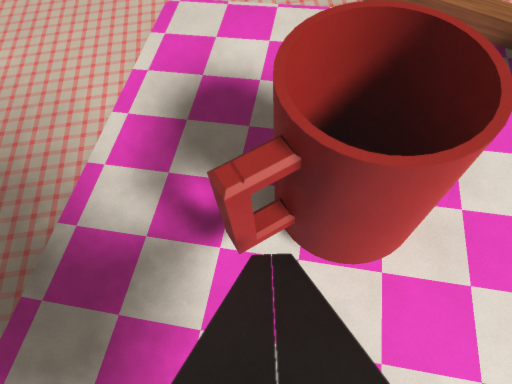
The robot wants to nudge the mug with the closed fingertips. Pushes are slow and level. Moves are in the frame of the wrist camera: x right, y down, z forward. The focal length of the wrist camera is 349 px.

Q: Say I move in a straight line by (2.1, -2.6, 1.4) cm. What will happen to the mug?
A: It slides along with almost no turn.

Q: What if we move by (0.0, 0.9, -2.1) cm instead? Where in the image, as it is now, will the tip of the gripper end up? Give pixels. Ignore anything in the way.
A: (274, 304)

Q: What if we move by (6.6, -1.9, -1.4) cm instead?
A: (496, 206)

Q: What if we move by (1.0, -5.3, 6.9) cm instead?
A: (284, 136)

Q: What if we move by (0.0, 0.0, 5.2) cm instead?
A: (266, 238)

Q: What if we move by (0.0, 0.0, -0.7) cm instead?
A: (272, 263)

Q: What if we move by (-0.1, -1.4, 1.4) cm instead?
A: (267, 216)
